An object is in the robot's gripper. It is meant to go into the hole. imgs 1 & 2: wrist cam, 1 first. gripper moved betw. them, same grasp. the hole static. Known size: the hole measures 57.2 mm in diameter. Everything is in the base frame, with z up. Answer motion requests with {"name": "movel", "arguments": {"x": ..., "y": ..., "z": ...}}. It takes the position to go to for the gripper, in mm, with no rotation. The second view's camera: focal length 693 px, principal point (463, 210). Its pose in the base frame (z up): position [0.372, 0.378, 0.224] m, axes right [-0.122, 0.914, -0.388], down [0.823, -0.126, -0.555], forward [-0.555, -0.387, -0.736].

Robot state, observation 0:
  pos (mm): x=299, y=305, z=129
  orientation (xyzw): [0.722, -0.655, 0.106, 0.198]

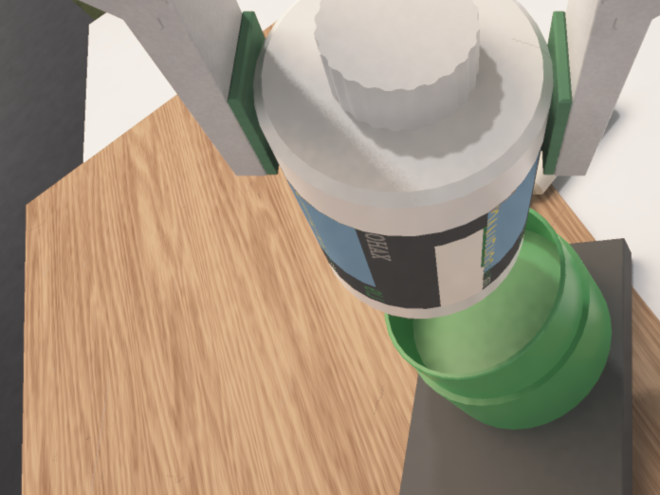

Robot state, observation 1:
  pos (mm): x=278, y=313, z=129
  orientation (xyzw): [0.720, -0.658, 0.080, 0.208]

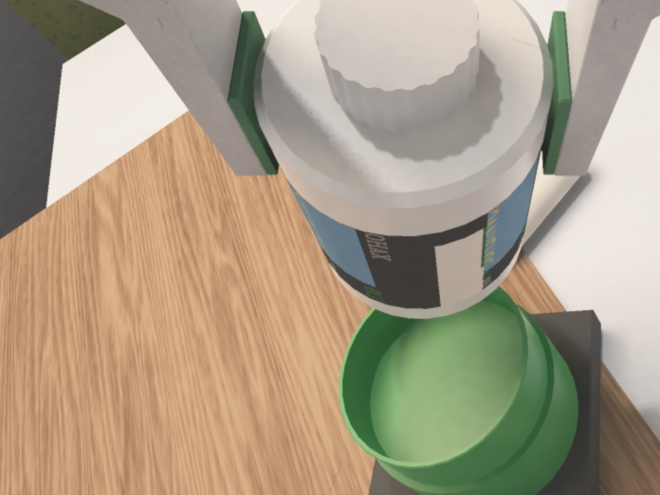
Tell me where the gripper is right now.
x=278, y=313, z=129
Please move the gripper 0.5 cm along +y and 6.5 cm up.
{"name": "movel", "arguments": {"x": 278, "y": 318, "z": 194}}
